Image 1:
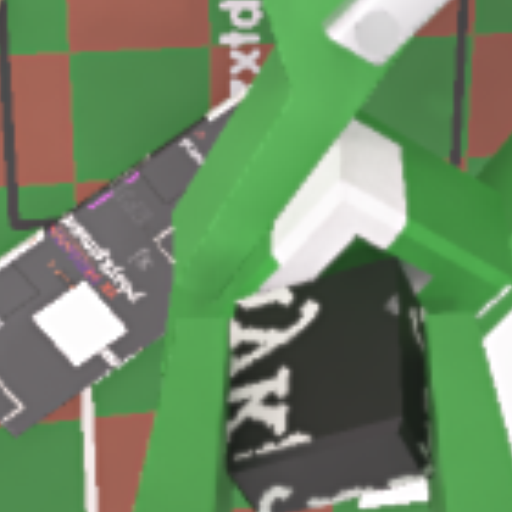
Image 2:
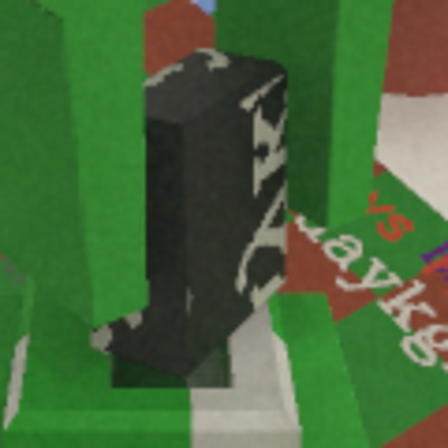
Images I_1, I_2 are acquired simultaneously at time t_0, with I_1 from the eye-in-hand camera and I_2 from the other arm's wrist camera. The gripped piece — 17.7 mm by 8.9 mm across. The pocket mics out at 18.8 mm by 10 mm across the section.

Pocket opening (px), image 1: (341, 310)
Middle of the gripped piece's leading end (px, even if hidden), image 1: (331, 301)
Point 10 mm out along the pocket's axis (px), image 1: (343, 381)
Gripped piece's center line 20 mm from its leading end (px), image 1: (328, 459)
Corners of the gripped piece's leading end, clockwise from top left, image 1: (246, 298), (390, 257), (415, 304), (274, 343)
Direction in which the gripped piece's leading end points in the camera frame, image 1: [0.02, -0.57, 0.82]
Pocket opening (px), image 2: (169, 322)
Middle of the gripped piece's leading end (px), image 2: (192, 321)
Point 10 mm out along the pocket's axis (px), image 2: (169, 220)
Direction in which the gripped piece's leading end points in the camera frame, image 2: [0.02, 0.95, 0.32]
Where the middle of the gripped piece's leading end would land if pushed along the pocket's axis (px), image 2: (192, 327)
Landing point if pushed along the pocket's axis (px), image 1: (330, 297)

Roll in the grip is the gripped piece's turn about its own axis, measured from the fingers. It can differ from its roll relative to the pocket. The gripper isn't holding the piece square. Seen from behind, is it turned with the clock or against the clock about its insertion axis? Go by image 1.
It's turned against the clock.

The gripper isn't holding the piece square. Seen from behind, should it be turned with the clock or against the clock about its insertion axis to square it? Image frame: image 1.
It should be turned with the clock.

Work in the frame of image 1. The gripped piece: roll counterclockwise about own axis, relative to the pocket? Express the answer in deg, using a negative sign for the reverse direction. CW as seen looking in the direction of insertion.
-32

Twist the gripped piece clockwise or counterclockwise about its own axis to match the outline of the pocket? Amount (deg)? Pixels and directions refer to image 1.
Counterclockwise, 32°

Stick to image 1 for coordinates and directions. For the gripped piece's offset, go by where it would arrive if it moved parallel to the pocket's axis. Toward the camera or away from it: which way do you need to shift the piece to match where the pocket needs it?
Away

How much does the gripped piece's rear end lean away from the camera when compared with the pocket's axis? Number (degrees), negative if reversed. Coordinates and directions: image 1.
+2

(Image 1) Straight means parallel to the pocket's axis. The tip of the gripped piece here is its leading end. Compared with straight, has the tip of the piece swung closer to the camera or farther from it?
closer

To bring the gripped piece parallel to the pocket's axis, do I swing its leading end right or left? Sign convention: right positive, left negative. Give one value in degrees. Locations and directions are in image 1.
-2

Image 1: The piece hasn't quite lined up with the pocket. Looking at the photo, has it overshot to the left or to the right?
It has overshot to the left.

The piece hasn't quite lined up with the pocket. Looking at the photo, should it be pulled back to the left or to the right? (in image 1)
It should be pulled back to the right.
